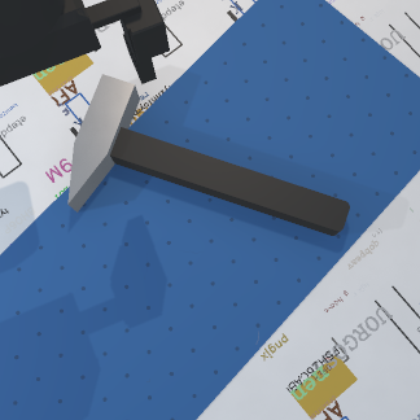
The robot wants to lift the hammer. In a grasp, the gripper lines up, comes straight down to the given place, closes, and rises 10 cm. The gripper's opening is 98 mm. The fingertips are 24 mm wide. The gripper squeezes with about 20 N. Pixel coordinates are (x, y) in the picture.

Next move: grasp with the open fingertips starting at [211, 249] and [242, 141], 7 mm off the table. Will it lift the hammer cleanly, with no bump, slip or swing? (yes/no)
no
